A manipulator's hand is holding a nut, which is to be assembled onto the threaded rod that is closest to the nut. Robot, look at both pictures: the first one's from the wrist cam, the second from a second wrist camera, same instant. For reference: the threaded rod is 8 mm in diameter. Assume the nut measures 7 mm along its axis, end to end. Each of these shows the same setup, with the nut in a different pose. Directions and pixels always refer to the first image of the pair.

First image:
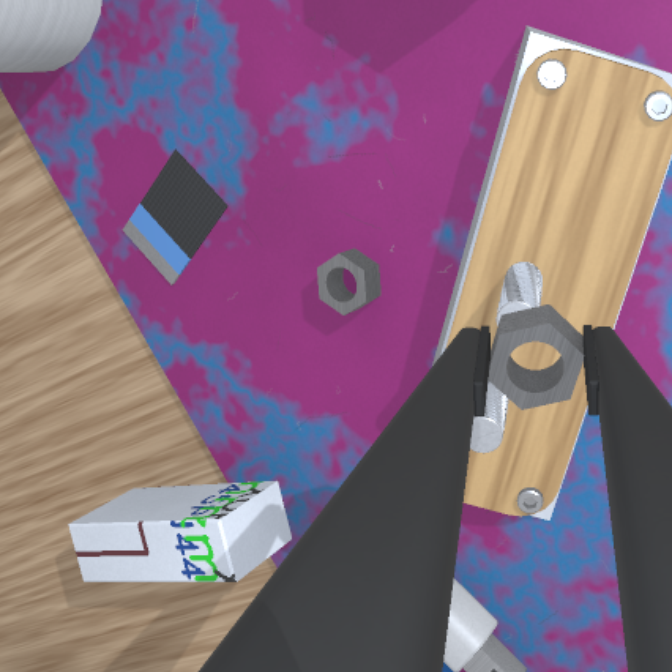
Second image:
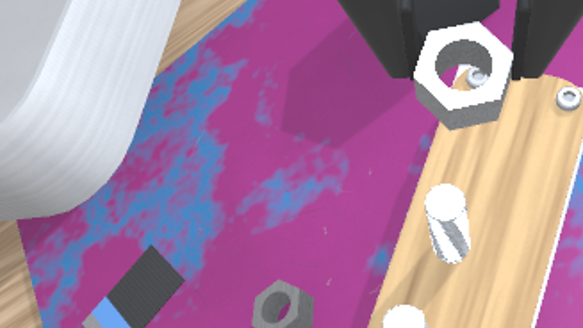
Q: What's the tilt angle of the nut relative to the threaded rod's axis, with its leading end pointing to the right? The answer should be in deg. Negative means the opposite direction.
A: -2
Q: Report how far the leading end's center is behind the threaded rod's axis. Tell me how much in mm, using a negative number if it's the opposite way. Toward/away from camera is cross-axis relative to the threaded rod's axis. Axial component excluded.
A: -7.3
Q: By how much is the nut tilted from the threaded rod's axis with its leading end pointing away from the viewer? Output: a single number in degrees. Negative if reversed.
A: -4
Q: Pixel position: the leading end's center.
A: (535, 345)
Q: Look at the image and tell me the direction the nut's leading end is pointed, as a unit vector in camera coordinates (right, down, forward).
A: [-0.01, -0.34, 0.94]

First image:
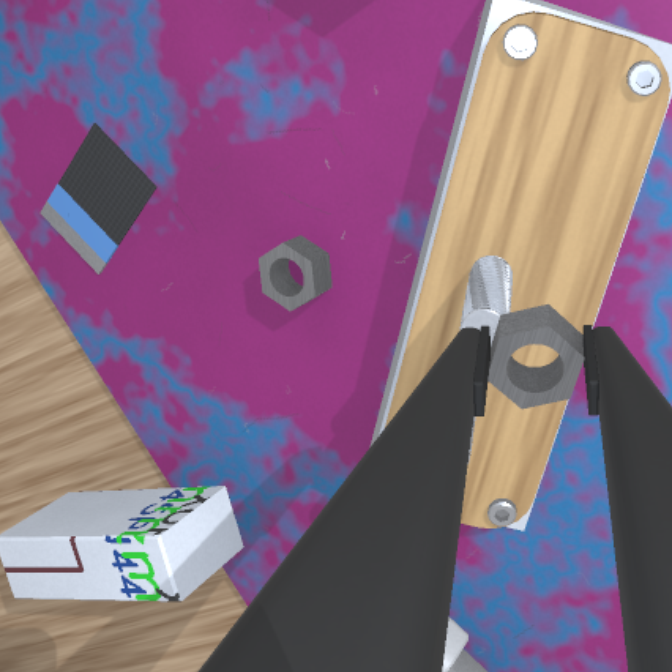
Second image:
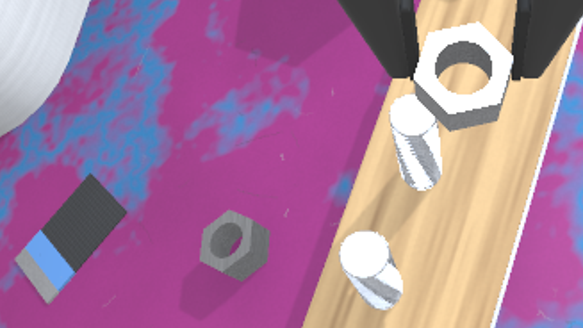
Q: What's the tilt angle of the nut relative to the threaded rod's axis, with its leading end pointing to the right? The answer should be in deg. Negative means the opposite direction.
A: -1
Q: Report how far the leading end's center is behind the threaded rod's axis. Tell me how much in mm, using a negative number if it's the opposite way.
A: -1.7
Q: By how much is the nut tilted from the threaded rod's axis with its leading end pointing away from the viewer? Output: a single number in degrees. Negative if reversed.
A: -5
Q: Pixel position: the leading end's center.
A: (535, 343)
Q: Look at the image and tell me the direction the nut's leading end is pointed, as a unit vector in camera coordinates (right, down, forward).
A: [-0.02, -0.42, 0.91]

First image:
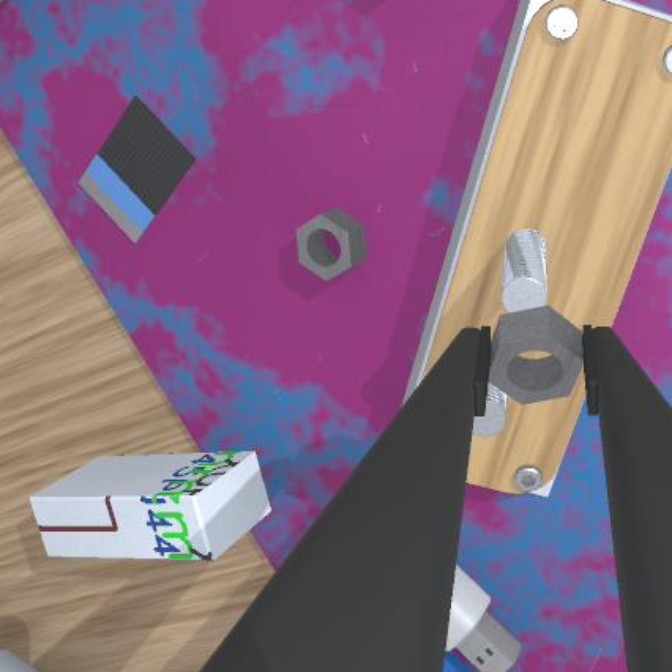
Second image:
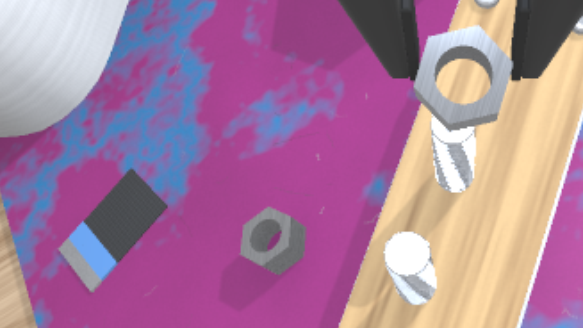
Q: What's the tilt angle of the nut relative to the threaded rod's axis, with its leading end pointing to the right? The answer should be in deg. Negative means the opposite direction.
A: -1
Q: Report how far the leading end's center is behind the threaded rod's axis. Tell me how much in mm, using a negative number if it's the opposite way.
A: +0.4
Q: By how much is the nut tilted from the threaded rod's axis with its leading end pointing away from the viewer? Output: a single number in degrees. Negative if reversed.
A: -16
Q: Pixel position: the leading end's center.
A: (534, 339)
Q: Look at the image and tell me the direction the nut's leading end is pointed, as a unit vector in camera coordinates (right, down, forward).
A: [-0.03, -0.59, 0.80]

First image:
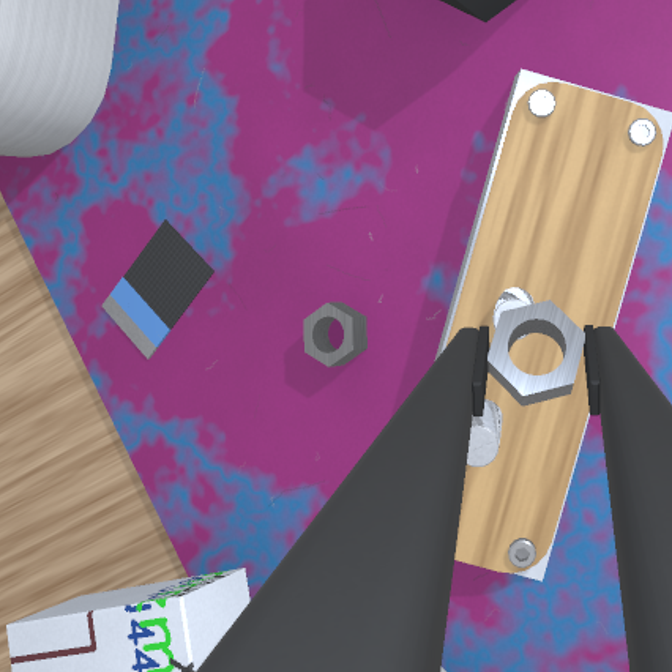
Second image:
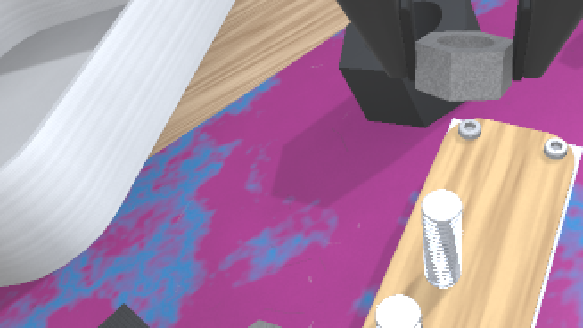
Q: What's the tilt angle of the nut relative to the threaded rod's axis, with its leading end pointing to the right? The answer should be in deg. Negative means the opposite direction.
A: -1
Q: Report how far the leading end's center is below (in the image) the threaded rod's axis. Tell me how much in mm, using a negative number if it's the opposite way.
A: +2.2
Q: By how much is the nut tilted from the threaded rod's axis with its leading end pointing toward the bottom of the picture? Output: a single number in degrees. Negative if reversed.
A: +25
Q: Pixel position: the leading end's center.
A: (535, 359)
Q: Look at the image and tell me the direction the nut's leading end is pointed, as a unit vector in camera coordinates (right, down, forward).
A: [-0.04, 0.41, 0.91]
